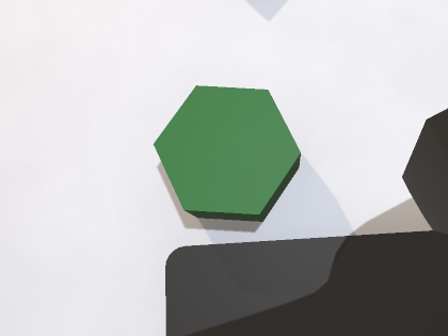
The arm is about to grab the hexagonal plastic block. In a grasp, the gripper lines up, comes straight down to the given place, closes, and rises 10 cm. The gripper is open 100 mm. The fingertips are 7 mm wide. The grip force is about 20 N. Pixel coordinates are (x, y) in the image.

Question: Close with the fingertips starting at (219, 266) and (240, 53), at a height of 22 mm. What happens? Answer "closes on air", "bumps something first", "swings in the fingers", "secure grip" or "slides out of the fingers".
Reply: secure grip
